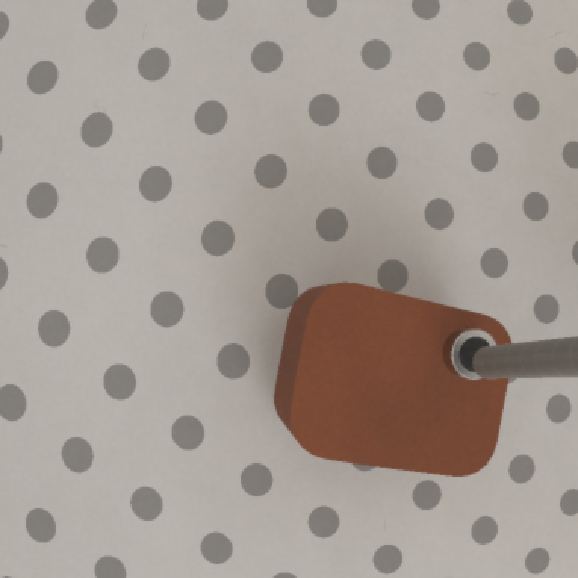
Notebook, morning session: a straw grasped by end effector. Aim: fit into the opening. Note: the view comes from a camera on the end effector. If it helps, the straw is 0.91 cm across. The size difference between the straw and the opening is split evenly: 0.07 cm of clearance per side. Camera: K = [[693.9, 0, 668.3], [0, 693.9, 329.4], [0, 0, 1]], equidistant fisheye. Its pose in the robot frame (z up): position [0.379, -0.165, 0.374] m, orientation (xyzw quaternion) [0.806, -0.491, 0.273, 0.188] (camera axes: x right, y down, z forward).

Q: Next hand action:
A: Tilt the straw's tail end 5.8 degrees down in the image, pivoting on its leading end. Move the straw 1.8 mm up in the image and 1.2 mm toward the camera. Then push it straight in.
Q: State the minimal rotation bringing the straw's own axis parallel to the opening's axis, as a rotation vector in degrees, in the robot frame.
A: [2, -5, 0]
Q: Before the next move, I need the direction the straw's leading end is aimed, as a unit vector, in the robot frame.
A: [-0.09, -0.04, -0.99]
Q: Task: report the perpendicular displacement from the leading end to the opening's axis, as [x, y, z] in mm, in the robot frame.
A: [1.4, 1.7, 0.0]
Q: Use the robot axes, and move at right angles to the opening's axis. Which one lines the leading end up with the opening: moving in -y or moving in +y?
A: +y
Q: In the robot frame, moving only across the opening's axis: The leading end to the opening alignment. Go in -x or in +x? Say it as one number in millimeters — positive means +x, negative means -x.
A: 1.4
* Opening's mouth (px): [475, 354]
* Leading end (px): [487, 362]
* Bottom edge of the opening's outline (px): [472, 372]
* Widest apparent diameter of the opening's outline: 36 px
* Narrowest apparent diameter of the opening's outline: 32 px
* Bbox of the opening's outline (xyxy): [459, 336, 491, 372]
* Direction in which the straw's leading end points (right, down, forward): [-0.63, 0.07, 0.78]
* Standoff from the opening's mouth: 6.4 mm
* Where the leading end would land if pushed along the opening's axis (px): [478, 361]
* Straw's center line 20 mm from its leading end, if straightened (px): [517, 368]
